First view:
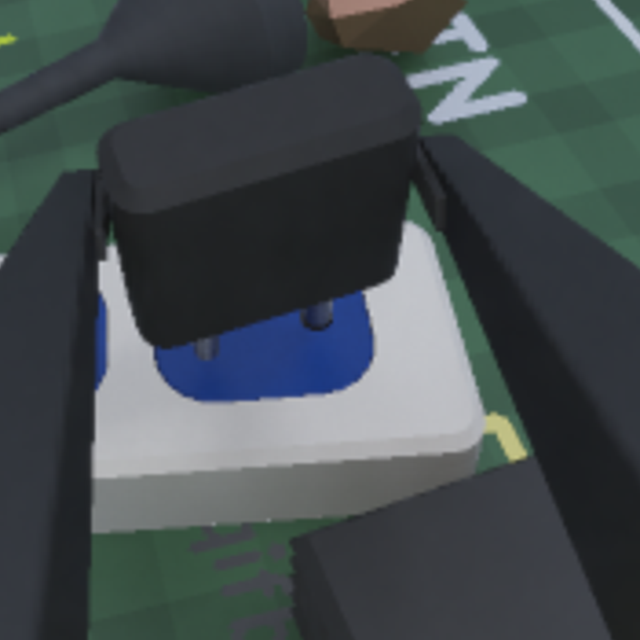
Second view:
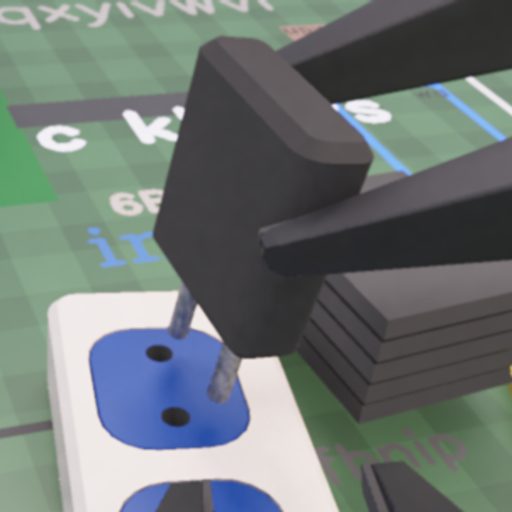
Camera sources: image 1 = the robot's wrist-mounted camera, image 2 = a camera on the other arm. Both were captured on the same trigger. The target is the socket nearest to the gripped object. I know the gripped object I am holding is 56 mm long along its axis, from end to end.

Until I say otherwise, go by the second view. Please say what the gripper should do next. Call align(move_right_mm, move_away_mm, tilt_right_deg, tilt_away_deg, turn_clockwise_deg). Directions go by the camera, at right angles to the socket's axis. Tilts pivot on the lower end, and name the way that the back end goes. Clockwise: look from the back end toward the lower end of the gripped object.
align(-5.1, -1.3, -8, -2, 13)
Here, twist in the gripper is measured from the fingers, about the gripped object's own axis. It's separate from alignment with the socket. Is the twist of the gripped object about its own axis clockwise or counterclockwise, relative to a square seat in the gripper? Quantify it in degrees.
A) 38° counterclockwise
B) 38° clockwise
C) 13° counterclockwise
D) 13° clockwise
C
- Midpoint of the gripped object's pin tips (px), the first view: [262, 332]
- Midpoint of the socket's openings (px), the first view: [259, 321]
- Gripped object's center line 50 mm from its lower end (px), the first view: [258, 150]
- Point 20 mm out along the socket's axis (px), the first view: [255, 246]
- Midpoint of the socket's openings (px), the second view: [167, 383]
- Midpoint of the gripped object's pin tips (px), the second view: [196, 364]
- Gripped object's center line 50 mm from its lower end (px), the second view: [273, 123]
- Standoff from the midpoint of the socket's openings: 5 mm
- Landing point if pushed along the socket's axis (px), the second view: [193, 382]
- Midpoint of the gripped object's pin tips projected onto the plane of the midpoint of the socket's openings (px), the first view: [263, 348]
